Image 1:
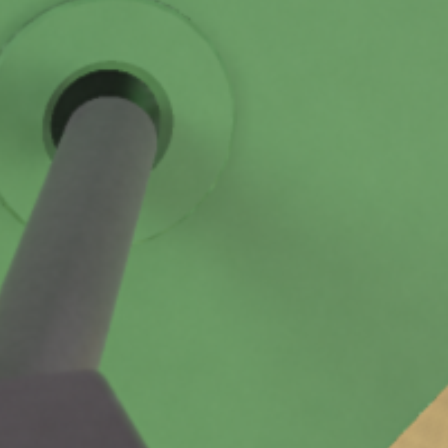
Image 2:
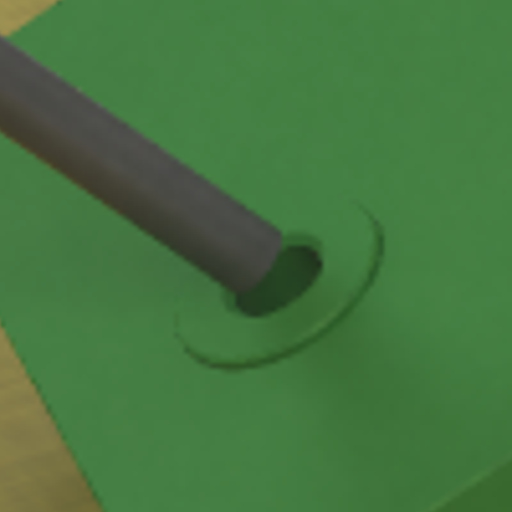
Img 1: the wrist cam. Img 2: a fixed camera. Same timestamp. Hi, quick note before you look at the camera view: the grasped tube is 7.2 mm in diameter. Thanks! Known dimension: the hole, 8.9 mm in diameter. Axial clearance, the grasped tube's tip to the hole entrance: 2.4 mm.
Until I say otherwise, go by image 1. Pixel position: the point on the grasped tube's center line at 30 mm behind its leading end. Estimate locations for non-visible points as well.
(50, 319)

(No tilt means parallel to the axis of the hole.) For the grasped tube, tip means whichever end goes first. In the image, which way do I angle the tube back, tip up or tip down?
Tip down

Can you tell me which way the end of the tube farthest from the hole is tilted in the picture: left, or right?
Left

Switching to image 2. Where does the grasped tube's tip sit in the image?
(255, 261)

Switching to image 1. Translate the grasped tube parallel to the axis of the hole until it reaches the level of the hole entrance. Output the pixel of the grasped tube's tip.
(104, 132)

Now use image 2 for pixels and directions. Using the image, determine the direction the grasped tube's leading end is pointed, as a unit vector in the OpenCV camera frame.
[0.80, 0.55, 0.21]

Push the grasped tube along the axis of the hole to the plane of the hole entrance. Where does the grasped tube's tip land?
(268, 279)

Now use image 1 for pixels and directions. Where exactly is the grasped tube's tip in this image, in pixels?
(110, 140)

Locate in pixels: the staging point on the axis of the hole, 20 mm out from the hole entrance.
(172, 194)

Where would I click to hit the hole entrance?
(107, 126)

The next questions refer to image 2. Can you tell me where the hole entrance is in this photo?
(273, 274)

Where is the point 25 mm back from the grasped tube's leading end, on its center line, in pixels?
(39, 111)

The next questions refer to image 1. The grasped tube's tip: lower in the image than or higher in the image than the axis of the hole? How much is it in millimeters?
lower, 0.5 mm
